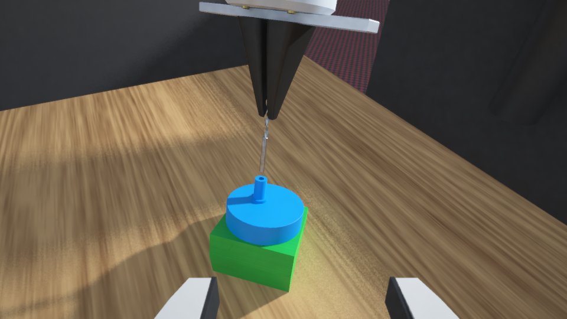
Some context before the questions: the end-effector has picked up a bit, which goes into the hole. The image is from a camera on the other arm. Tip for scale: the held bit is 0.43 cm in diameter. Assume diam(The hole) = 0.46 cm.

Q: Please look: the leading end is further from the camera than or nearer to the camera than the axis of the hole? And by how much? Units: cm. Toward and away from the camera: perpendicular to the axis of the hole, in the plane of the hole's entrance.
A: nearer, 0.01 cm

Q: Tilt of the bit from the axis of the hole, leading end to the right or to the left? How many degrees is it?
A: 0°

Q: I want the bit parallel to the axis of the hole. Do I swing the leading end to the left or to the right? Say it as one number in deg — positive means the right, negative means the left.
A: 0
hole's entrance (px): (261, 178)
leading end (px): (261, 171)
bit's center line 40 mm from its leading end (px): (266, 122)
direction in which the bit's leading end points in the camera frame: [-0.12, 0.90, 0.42]
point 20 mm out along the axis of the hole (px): (263, 155)
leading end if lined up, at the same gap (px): (261, 171)
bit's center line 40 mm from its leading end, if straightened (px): (266, 122)
